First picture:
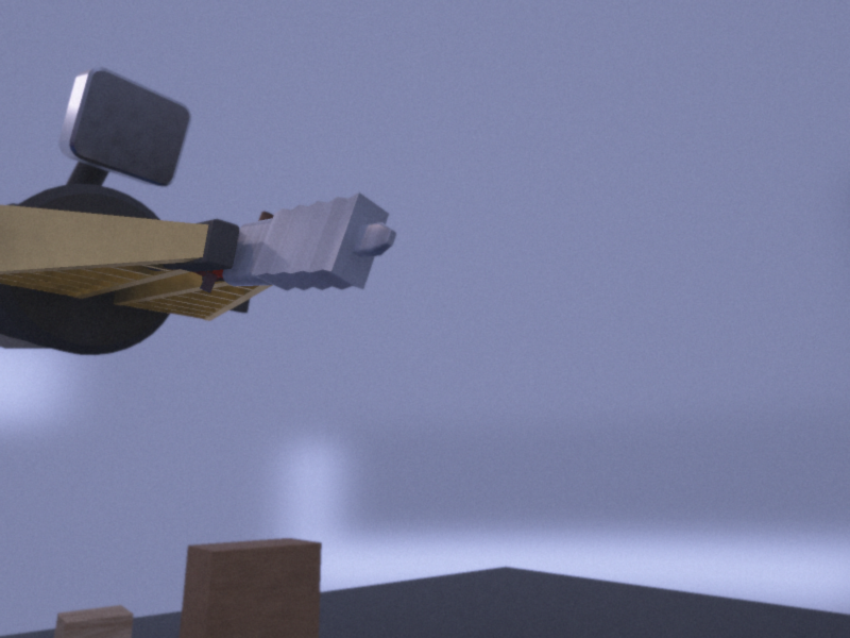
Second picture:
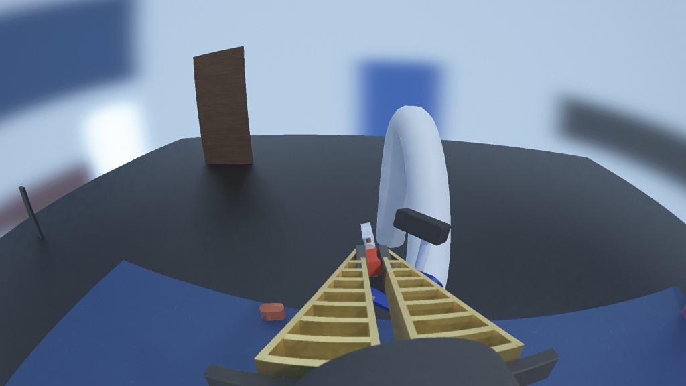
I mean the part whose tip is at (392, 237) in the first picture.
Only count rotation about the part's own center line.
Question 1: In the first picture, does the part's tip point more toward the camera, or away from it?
toward
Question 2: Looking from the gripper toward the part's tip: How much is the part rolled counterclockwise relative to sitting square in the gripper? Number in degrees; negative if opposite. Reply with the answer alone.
12
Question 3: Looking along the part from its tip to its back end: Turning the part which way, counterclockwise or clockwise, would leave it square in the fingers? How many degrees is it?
counterclockwise, 12°
